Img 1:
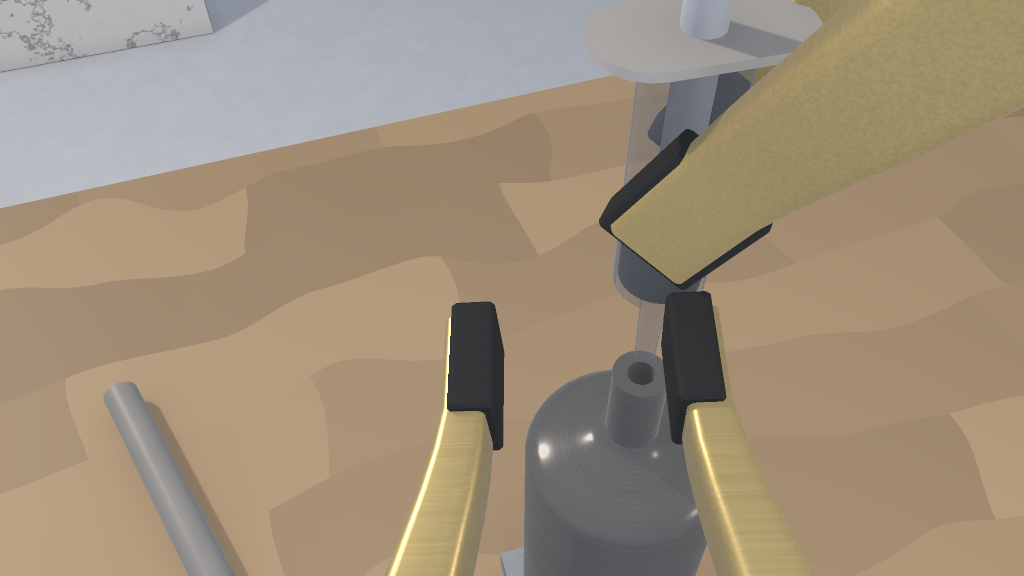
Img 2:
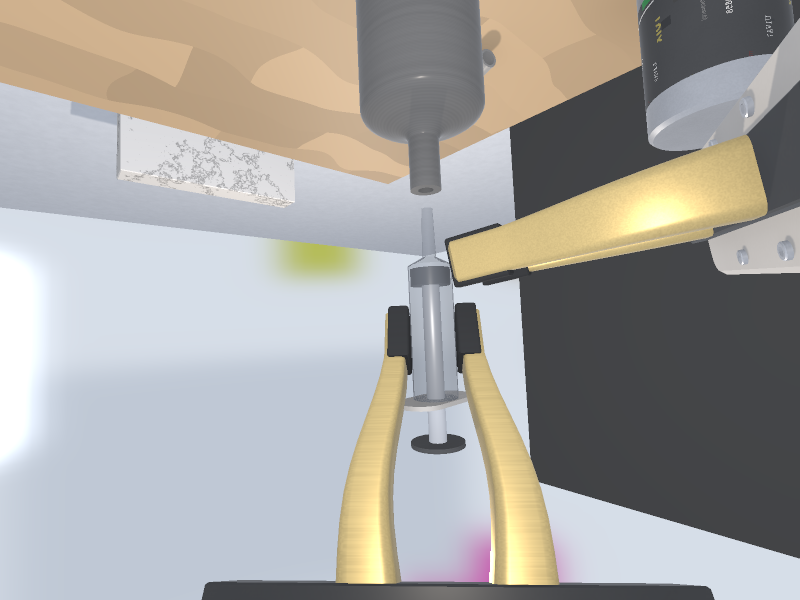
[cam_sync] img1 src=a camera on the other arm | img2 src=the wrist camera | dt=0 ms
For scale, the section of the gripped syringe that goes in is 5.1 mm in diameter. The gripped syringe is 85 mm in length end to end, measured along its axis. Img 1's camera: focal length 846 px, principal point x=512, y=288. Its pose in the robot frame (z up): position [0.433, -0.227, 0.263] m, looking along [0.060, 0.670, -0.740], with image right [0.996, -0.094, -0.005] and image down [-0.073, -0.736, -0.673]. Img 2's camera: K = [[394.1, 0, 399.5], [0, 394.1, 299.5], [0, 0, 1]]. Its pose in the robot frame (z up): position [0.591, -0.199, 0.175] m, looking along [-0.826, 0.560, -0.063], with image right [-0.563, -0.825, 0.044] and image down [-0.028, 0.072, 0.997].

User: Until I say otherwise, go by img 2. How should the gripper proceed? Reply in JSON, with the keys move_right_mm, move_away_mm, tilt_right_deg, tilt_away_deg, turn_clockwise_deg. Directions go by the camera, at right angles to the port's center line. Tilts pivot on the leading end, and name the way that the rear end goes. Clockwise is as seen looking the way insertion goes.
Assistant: {"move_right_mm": 0.0, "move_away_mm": 0.0, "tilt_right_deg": 0, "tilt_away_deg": 0, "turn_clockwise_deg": 0}

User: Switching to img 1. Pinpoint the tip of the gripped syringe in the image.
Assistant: x=645, y=351

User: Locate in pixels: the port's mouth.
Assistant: x=641, y=373

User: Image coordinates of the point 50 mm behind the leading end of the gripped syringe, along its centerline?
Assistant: x=682, y=145

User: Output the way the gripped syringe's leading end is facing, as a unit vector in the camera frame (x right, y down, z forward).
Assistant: [0.00, 0.67, 0.74]

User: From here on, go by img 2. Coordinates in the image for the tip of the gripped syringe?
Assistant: x=426, y=208

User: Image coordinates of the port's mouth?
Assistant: x=425, y=190

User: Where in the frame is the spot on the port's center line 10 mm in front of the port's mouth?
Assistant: x=427, y=217

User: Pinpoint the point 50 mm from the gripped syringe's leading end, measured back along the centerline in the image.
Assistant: x=433, y=346

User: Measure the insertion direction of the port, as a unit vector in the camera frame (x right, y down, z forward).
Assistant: [-0.04, -1.00, 0.06]

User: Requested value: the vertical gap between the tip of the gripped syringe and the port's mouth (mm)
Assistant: 7.0 mm

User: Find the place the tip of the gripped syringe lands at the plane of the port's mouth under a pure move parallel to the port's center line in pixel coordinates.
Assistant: x=425, y=190

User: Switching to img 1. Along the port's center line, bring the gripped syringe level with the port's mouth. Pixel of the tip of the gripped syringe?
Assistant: x=641, y=373

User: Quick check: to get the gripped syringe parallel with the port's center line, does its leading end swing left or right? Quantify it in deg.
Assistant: 0°
